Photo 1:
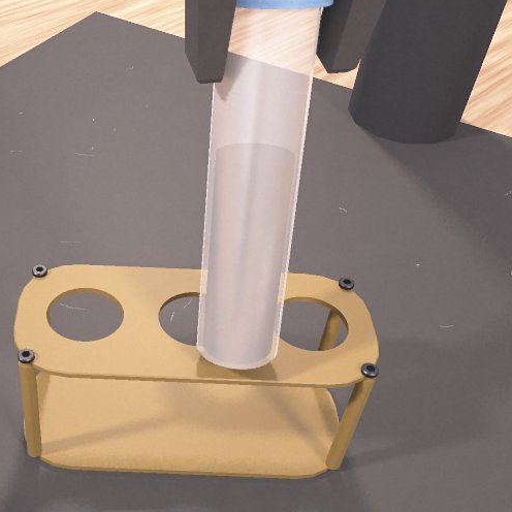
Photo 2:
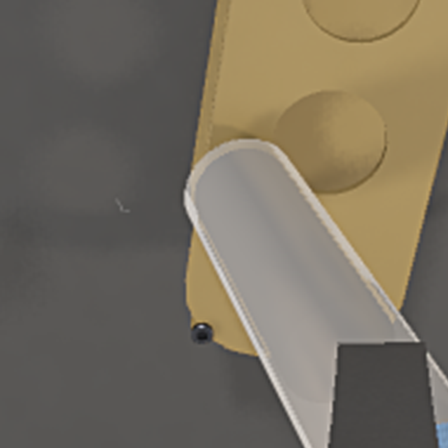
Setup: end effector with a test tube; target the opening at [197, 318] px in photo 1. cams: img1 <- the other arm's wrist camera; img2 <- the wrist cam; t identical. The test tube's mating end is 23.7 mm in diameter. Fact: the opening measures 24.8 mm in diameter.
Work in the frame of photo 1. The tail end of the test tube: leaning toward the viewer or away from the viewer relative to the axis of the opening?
Away
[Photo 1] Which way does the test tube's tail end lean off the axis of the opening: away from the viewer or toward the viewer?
Away
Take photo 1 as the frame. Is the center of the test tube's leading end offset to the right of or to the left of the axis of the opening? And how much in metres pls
Right, 0.0135 m
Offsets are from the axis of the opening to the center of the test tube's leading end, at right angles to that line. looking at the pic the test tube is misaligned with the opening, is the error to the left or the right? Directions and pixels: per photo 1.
to the right
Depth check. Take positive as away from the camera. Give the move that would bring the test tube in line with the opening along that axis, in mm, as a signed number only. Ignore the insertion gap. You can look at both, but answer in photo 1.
+15.7
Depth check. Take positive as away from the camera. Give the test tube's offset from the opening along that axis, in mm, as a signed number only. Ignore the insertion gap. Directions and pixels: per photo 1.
-15.7
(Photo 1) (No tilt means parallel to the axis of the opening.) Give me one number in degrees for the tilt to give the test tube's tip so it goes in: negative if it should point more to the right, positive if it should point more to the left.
+4°
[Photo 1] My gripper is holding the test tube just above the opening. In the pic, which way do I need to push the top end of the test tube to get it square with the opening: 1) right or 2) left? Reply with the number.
1
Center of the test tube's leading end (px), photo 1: [236, 349]
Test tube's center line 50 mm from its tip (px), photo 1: [252, 188]
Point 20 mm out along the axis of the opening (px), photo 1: [203, 270]
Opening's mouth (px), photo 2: [329, 143]
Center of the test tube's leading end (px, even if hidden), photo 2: [239, 187]
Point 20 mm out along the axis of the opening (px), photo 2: [339, 188]
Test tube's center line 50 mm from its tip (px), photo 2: [320, 321]
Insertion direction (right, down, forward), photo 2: [-0.12, -0.41, 0.90]
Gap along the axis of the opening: 0.0048 m
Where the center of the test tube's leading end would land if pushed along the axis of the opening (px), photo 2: [238, 177]
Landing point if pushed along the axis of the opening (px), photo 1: [234, 360]
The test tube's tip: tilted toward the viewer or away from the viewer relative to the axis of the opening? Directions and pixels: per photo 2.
Toward
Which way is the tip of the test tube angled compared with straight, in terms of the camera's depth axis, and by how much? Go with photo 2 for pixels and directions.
Toward the camera, 2°
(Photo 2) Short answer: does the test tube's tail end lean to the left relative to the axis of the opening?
No
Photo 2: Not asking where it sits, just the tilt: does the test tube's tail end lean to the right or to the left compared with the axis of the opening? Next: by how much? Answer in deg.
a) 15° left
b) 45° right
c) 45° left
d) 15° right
d
